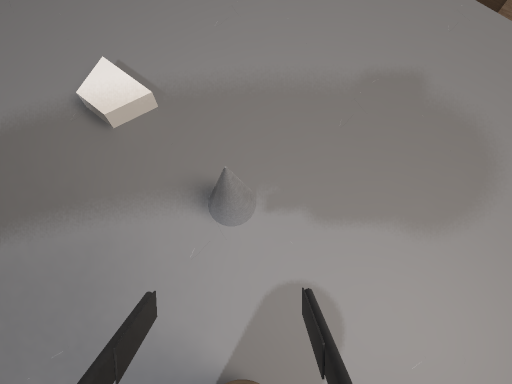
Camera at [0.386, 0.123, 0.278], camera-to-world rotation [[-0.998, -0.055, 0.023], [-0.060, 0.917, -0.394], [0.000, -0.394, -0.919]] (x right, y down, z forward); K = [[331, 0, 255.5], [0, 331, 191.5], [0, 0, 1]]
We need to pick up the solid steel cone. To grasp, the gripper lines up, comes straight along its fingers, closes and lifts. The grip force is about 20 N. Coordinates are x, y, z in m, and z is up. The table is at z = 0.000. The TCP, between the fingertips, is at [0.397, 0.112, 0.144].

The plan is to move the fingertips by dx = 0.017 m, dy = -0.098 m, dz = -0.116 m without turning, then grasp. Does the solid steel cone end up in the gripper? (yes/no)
yes
